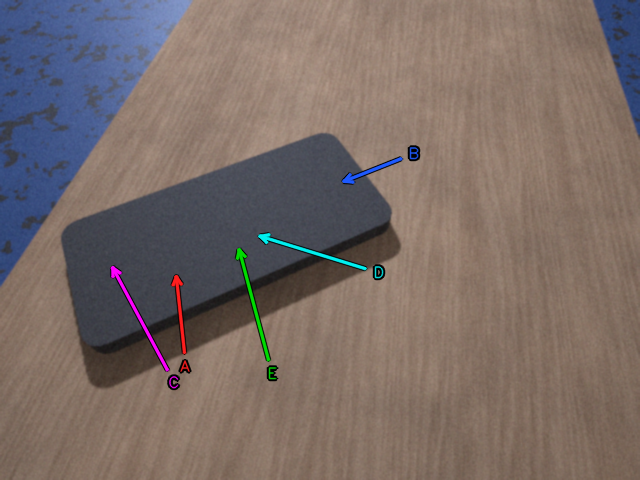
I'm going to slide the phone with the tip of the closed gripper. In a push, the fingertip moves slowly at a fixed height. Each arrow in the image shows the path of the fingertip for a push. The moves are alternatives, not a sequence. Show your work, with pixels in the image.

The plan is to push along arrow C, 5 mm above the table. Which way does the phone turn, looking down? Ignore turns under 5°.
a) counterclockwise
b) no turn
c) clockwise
Center of mass: (230, 227)
Path: (167, 369) to (112, 267)
Looking along the push, its line passes 57 mm left of the center of mass.
Pushing on the left turns it clockwise.
Answer: c

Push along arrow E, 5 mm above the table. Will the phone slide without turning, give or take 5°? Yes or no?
Center of mass: (230, 227)
Path: (268, 359) to (239, 249)
Looking along the push, its line passes 1 mm right of the center of mass.
That leaves almost no lever to turn it.
Answer: Yes

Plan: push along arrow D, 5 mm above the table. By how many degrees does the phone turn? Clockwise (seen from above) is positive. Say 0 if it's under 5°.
Center of mass: (230, 227)
Path: (365, 268) to (260, 236)
The line of the push goes through the center of mass.
The fingertip meets that side 42° from head-on, so it slides along it, and the force ends up right of the center of mass.
That turns it counterclockwise.
Answer: -14
